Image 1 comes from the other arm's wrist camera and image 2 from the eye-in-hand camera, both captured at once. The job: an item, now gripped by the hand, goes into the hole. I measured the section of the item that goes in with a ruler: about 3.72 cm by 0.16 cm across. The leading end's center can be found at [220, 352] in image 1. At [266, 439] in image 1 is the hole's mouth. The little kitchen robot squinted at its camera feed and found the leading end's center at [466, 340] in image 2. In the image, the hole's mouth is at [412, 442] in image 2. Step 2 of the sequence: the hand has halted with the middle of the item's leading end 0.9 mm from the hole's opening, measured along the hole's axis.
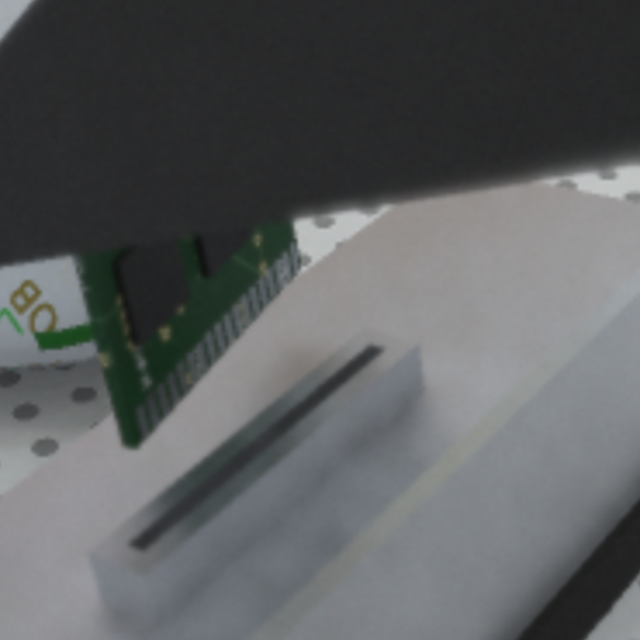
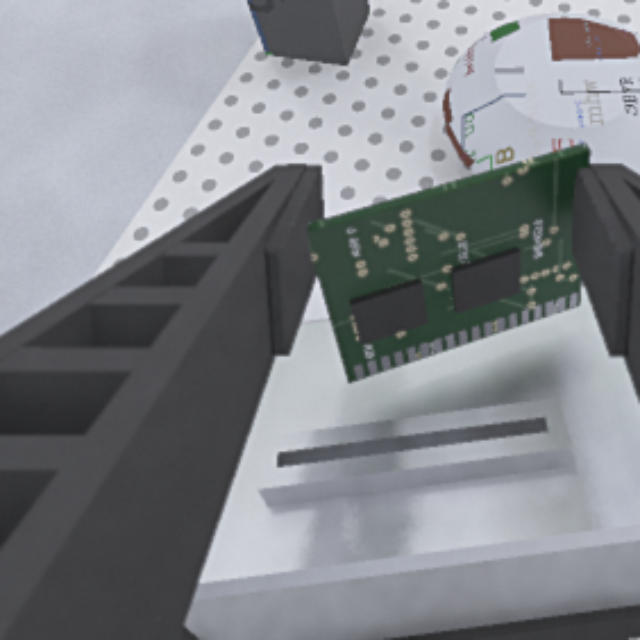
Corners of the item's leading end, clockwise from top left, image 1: [289, 268], [302, 269], [137, 451], [123, 449]
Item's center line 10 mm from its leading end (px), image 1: [202, 269]
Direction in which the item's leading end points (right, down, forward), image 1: [0.14, 0.85, 0.51]
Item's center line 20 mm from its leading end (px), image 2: [458, 256]
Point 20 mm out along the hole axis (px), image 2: [395, 368]
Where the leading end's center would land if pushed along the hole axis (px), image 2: [466, 343]
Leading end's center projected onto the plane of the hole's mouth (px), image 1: [221, 359]

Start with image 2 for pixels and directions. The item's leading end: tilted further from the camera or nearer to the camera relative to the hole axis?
Nearer

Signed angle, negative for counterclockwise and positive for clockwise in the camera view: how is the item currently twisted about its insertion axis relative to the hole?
-12.7°

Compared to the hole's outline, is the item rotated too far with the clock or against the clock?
against

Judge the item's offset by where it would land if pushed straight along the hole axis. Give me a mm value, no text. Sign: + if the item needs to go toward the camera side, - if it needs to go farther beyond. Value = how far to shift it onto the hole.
13.4

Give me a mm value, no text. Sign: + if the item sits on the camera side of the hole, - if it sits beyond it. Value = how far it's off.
-13.4

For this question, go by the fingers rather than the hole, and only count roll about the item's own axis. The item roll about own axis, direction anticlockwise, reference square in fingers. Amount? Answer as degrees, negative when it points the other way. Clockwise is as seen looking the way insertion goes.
18.6

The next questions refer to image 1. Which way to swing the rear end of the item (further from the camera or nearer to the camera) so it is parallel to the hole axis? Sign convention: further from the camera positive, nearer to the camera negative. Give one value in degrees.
-1.6
